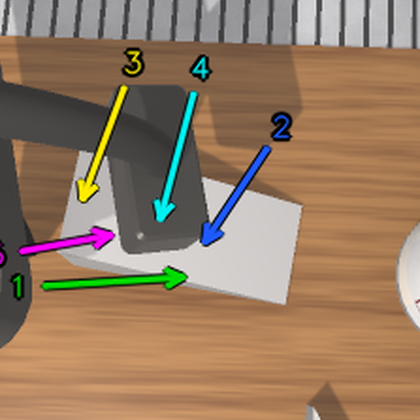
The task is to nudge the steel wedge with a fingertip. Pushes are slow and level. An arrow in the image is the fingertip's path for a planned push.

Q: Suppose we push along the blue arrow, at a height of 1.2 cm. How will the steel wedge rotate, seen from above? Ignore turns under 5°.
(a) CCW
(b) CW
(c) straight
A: b
